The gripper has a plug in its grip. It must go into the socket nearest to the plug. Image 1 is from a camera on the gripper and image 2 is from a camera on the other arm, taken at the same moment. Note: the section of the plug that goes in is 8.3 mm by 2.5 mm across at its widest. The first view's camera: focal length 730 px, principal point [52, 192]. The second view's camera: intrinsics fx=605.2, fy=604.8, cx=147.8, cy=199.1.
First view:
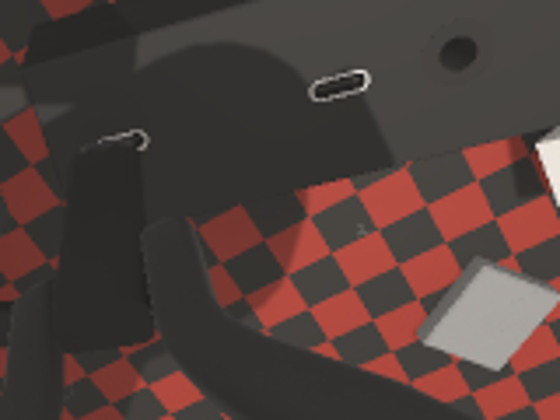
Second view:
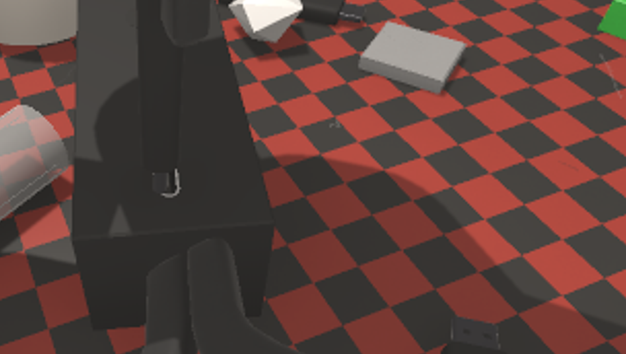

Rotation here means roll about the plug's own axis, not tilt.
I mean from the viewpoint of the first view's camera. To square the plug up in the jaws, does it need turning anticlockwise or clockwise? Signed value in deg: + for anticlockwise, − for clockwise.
19
